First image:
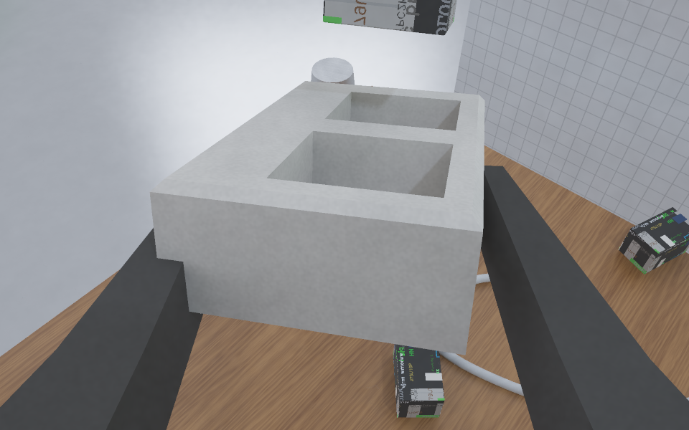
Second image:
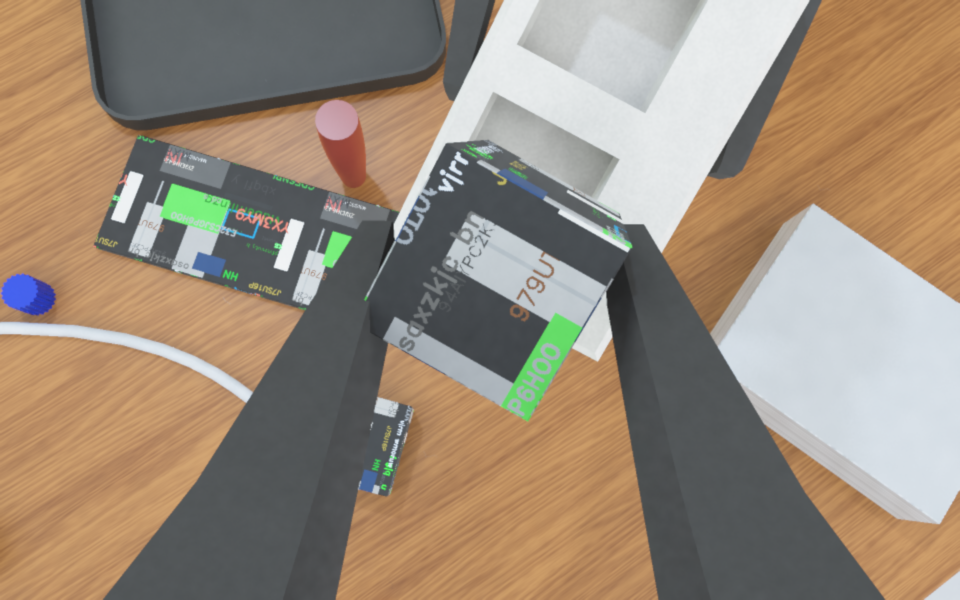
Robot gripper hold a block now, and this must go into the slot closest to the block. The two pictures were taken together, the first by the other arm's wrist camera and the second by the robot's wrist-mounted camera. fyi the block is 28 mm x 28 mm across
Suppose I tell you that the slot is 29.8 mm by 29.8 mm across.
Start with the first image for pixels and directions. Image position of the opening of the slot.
[397, 109]
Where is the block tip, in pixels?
[392, 22]
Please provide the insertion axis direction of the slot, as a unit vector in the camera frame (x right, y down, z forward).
[-0.03, 0.91, 0.41]
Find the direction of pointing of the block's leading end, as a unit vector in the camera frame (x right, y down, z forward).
[-0.08, 0.90, 0.42]
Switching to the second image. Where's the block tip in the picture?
[517, 241]
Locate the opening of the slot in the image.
[522, 189]
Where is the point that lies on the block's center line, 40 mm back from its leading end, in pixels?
[493, 277]
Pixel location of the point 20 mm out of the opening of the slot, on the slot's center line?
[518, 199]
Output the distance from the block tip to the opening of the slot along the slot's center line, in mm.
19.7 mm
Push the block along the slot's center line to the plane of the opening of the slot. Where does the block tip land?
[522, 226]
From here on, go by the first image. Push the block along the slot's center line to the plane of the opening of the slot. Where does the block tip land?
[387, 101]
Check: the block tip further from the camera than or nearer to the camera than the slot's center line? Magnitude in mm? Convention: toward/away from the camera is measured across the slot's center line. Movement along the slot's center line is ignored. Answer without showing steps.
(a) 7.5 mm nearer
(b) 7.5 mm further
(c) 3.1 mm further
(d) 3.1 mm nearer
b
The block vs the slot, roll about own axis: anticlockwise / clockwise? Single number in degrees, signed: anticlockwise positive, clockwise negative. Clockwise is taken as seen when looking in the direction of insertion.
-1
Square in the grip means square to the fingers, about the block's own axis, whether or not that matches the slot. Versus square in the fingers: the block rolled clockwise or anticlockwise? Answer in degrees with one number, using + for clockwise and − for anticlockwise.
+28
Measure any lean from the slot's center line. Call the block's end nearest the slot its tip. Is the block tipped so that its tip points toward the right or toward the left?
Its tip points toward the left.
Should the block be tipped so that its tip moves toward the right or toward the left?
Its tip should move toward the right.
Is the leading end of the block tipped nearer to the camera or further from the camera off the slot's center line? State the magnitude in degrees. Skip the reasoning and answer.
Further, 1°
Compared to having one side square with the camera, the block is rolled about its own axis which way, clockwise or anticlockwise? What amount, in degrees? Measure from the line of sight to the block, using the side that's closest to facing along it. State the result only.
Clockwise, 9°
